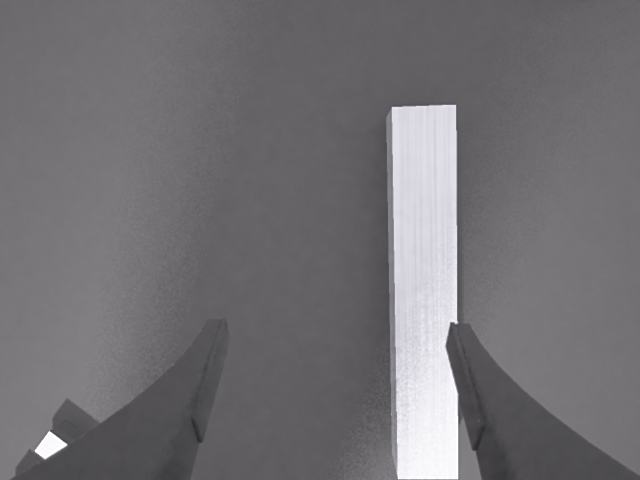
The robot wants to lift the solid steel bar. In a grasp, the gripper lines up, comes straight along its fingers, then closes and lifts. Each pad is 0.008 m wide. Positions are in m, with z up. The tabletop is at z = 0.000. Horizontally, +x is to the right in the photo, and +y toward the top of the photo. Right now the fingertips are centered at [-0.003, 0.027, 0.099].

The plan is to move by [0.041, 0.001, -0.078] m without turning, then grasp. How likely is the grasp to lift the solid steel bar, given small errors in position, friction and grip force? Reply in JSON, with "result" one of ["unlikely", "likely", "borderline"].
{"result": "borderline"}

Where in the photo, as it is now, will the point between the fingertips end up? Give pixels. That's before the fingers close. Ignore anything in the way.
[434, 278]
